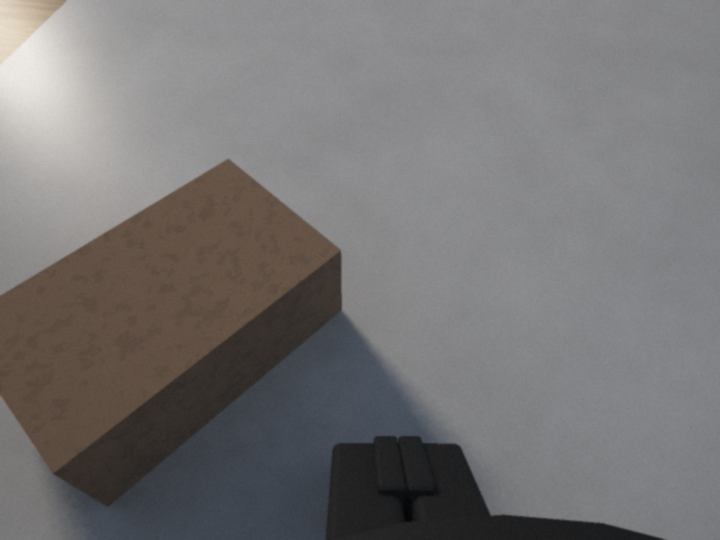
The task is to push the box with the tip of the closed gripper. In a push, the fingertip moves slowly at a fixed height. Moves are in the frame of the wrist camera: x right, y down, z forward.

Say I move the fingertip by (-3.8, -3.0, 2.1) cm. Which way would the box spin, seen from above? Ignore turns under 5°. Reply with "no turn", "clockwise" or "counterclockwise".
counterclockwise
